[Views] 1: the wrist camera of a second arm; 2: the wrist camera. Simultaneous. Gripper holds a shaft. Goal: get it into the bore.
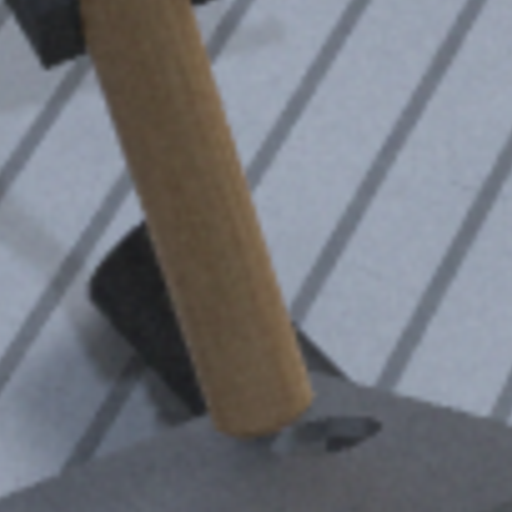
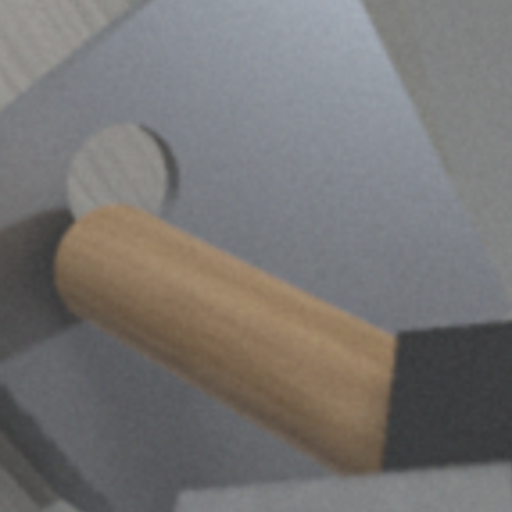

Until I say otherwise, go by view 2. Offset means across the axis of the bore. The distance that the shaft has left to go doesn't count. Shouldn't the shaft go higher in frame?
Yes
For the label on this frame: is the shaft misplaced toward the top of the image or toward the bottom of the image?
Bottom
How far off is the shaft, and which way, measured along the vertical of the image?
10.2 mm toward the bottom
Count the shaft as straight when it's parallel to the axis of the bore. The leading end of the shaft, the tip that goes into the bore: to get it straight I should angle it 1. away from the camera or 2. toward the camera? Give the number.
1
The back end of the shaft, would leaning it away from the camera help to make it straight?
No
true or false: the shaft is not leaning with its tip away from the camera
true
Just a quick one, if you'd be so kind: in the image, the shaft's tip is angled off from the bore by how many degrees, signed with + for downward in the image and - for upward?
-4°
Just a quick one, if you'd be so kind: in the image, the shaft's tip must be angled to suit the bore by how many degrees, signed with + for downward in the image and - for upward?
+4°
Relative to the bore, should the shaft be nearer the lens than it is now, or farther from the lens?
Farther
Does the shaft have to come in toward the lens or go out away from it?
out
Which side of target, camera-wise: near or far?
Near.
